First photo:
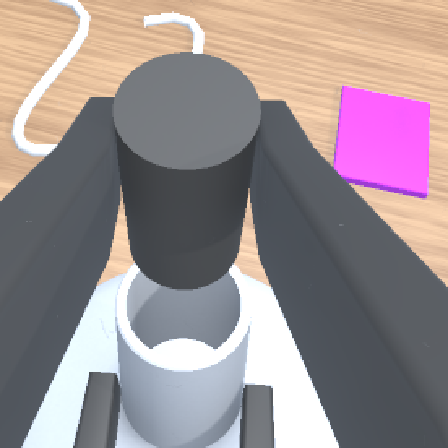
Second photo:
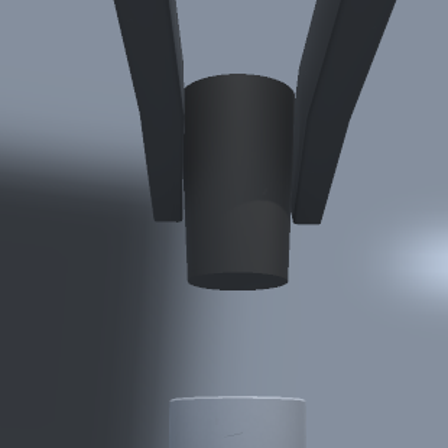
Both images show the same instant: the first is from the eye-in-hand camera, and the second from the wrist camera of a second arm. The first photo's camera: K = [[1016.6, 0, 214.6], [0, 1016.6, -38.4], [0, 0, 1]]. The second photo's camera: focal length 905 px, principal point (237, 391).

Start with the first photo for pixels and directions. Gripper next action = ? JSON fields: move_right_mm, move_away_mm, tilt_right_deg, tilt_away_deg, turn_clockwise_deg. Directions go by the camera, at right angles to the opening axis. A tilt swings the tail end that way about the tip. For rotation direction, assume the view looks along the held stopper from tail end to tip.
{"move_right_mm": 0.0, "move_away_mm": 0.1, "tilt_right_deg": 0, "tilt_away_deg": 0, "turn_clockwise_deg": 0}
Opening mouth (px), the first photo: (183, 303)
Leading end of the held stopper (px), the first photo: (184, 238)
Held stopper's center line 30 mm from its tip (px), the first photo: (186, 127)
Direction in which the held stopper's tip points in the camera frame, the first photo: [-0.03, 0.73, 0.69]
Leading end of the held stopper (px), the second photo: (237, 282)
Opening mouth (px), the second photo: (237, 400)
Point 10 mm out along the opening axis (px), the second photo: (237, 345)
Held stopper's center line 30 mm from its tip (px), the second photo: (237, 121)
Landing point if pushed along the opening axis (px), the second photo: (237, 399)
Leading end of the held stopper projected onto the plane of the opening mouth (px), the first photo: (183, 303)
